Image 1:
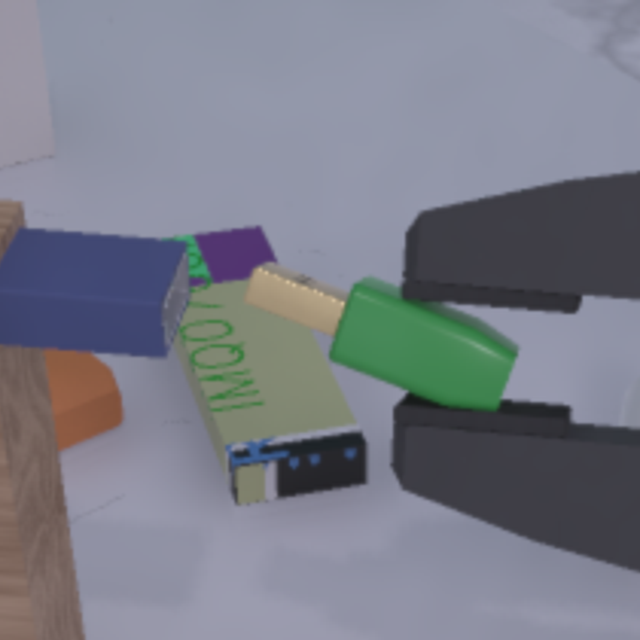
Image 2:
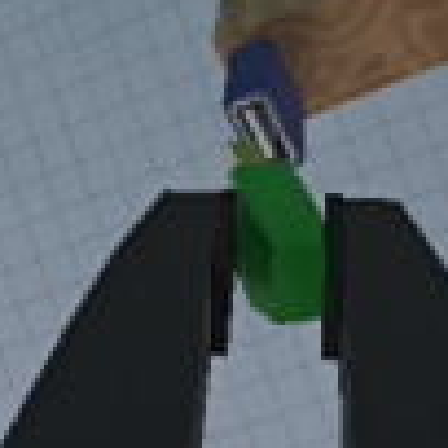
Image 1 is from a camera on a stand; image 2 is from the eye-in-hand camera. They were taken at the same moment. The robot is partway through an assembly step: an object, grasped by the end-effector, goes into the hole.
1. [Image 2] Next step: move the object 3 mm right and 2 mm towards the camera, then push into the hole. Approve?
No. Tilt the object's back end 16° left and 2° away from the camera, pivoting on its leading end. Turn it 27° counterclockwise, as seen from its back end. Then make that move, and push it straight in.
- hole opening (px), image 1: (176, 299)
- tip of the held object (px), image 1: (256, 280)
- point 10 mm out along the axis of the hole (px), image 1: (254, 305)
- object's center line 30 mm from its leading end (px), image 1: (482, 368)
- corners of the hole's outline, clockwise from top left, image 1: (185, 256), (187, 290), (166, 342), (163, 307)
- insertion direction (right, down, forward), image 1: [-0.99, -0.09, 0.05]
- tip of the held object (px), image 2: (240, 173)
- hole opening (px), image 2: (263, 133)
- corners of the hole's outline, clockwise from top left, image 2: (233, 108), (261, 97), (292, 159), (265, 169)
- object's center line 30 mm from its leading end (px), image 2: (291, 271)
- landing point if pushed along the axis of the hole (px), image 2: (243, 143)
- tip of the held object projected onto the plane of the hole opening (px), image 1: (173, 274)

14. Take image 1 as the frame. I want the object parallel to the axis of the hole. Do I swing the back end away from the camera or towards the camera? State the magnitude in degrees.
towards, 3°

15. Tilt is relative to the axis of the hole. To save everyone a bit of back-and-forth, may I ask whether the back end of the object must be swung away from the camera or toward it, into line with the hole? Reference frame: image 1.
Toward
